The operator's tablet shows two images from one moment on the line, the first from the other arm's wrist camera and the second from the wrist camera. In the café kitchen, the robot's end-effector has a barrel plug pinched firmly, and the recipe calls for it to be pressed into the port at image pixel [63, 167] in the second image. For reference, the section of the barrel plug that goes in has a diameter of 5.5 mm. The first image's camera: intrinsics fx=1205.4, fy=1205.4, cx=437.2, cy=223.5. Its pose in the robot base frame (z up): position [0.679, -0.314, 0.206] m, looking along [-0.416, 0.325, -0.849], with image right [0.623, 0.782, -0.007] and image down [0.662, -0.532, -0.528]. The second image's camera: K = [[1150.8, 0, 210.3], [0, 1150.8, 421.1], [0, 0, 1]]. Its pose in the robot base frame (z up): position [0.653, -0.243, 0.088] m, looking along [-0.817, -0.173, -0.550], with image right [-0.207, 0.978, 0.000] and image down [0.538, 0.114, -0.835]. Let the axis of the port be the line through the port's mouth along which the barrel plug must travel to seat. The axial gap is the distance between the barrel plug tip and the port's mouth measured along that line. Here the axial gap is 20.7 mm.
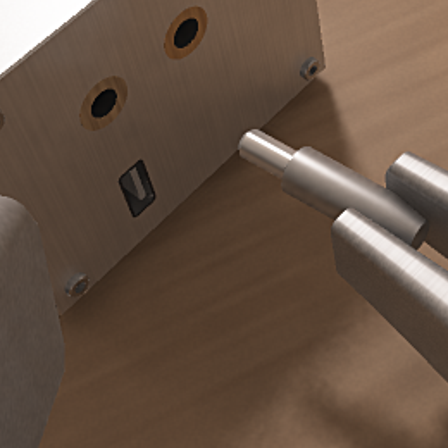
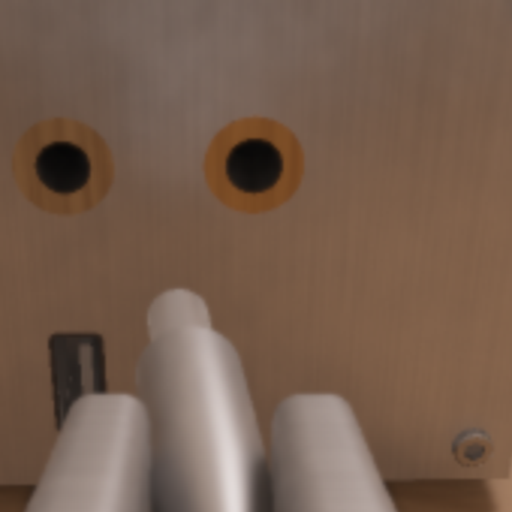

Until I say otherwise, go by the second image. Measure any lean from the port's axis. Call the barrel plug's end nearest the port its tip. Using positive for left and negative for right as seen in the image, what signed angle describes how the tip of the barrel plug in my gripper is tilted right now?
5°

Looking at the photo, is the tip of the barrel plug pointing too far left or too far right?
It's pointing too far left.

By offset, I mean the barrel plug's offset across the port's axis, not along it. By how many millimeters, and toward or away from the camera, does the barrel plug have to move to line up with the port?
4.2 mm toward the camera.

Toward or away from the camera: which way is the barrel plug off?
Away from the camera

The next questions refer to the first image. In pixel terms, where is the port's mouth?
(103, 103)

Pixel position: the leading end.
(245, 141)

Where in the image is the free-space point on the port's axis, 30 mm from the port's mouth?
(233, 194)

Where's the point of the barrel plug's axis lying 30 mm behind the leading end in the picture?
(390, 220)

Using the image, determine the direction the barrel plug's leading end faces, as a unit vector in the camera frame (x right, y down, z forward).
[-0.84, -0.46, 0.30]

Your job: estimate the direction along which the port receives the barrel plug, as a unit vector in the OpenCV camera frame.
[-0.79, -0.52, 0.33]

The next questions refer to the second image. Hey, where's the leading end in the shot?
(176, 312)

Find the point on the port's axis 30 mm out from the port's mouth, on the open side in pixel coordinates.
(32, 302)

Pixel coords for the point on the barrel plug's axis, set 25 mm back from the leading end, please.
(207, 470)

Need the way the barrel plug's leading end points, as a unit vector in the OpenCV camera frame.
[-0.11, -0.54, 0.83]

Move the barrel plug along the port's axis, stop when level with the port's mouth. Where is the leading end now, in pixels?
(177, 220)

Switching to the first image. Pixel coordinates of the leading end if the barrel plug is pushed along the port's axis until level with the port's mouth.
(160, 82)

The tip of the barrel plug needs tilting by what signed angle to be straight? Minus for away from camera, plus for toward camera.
-2°

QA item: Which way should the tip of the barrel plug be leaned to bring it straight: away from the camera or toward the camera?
The tip should be leaned 2° away from the camera.
